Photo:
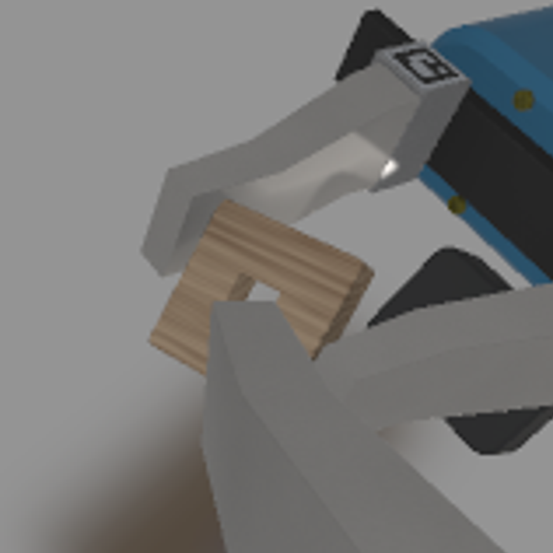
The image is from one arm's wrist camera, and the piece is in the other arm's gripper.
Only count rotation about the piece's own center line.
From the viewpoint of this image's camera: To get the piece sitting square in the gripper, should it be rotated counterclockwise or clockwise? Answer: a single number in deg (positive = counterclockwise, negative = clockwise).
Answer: -20

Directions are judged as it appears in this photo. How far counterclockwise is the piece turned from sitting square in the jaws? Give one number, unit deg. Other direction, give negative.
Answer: 20

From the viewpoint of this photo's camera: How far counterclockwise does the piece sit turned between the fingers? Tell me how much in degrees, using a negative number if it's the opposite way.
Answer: 20
